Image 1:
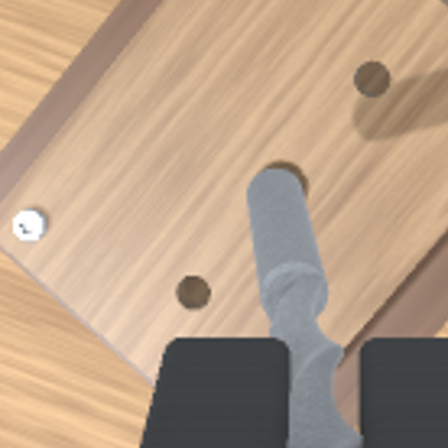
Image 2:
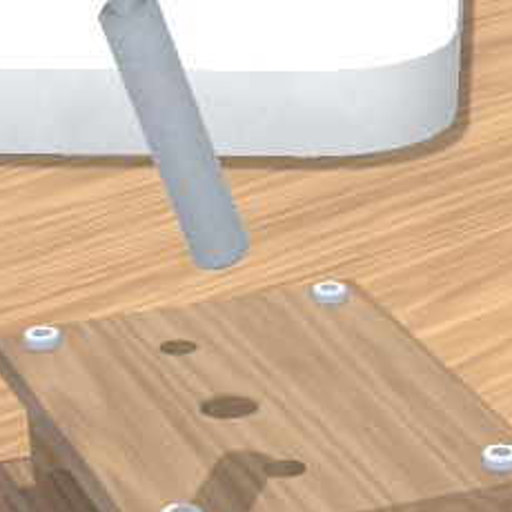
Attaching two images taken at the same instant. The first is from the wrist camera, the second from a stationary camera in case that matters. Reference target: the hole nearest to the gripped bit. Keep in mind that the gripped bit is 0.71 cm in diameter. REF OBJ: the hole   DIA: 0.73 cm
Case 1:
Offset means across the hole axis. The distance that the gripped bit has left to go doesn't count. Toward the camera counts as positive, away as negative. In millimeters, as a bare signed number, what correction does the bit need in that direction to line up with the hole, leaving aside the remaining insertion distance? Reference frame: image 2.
-4.1

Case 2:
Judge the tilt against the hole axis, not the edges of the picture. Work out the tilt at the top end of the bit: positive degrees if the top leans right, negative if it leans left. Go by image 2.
-16°

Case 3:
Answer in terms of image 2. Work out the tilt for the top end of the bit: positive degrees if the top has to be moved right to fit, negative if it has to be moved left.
+16°

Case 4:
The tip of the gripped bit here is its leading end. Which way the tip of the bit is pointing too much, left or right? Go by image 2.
It points too much to the right.

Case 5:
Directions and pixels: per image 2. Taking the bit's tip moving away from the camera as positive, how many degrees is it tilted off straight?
8°

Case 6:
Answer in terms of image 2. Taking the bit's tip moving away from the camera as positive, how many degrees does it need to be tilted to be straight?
-8°
